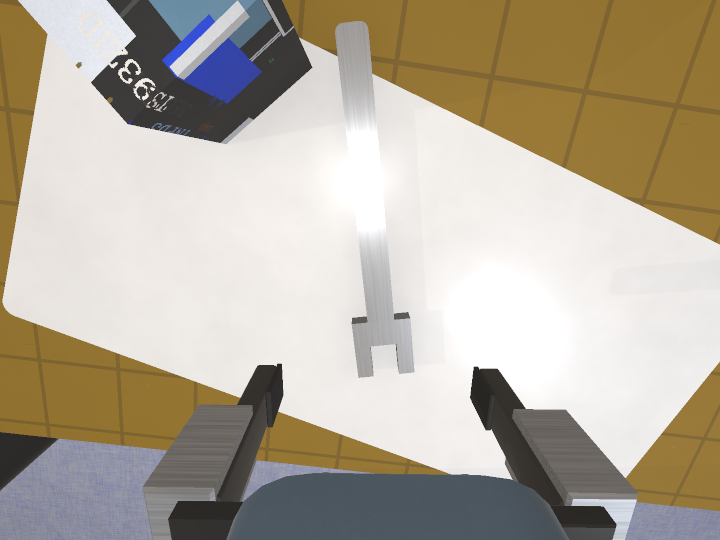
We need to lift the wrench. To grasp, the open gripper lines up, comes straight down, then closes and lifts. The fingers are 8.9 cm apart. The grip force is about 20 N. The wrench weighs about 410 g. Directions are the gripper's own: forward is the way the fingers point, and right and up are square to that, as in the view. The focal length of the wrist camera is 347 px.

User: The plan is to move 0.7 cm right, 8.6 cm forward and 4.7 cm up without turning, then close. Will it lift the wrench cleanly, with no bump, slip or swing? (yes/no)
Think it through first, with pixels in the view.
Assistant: Open fingertips: (317, 244) and (450, 246)
Their height above the table: 0.6 cm
Way in: clear.
The fingers overlap it by 0.5 cm from their tips.
Width at the pads: 2.0 cm
Once gripped, the pads press on it about 5° from head-on.
Weight: about 410 g
Center of mass: (372, 236), 0.6 cm horizontally from the middle of where it's gripped
The pads can hold that.
Answer: yes
